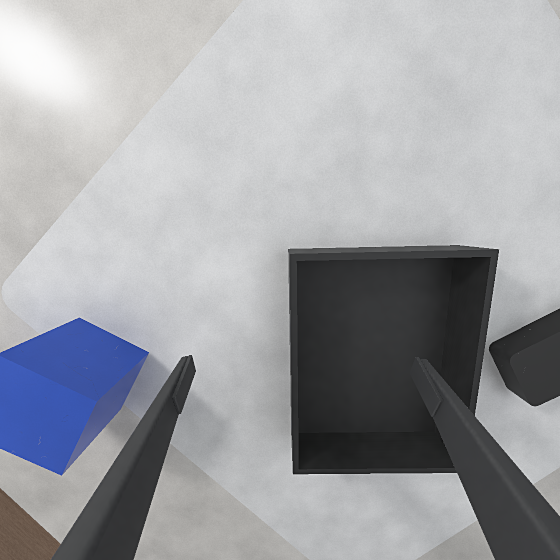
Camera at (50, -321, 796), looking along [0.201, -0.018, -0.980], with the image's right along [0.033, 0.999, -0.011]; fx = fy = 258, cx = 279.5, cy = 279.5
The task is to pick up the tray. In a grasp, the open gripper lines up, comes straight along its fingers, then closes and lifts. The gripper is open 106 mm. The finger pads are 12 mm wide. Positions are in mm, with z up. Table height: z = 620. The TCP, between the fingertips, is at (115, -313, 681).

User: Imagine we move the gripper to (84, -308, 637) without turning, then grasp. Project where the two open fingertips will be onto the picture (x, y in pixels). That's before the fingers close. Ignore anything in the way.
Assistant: (221, 280) and (389, 281)

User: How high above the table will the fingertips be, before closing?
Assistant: 17 mm

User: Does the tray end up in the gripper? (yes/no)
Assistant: yes
